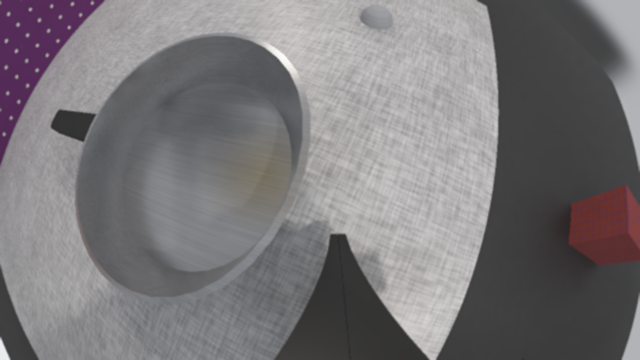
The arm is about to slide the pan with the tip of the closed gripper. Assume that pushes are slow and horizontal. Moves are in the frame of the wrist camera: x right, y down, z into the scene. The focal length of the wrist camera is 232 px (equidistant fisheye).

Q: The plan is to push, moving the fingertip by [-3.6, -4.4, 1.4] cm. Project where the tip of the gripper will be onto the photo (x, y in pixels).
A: [271, 152]

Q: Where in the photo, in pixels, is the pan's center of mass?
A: [174, 157]

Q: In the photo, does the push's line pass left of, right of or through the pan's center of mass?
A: Right of it

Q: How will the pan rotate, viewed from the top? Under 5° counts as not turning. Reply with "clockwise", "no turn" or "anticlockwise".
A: anticlockwise
